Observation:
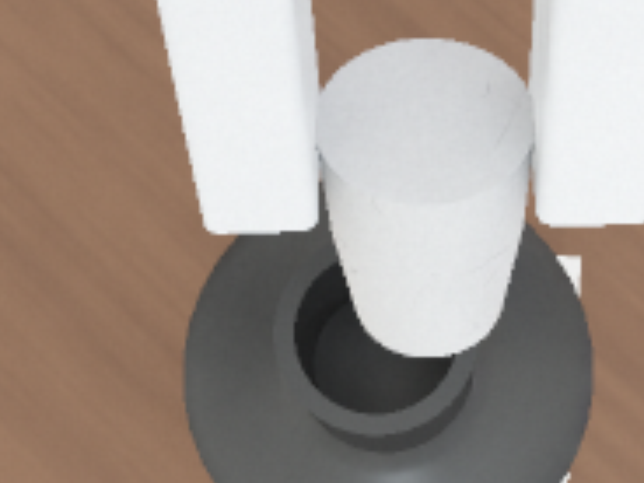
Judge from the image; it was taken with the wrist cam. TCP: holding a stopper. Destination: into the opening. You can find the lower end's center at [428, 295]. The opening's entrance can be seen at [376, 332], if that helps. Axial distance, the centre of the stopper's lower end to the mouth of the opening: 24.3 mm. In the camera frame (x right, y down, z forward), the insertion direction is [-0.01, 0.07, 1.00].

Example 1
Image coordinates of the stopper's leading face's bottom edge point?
[428, 357]
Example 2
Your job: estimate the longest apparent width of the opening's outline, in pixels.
165 px
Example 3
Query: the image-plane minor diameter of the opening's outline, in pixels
161 px
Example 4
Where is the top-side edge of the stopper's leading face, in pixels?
[429, 235]
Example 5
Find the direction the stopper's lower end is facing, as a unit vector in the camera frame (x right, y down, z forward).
[-0.01, 0.48, 0.88]
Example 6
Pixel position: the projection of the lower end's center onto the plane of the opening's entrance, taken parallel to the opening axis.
[430, 327]
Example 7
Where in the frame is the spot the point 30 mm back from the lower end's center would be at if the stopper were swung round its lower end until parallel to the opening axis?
[425, 239]
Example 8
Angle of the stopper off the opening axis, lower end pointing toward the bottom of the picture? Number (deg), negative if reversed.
24
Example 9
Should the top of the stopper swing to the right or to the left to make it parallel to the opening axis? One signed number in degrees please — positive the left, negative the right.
0
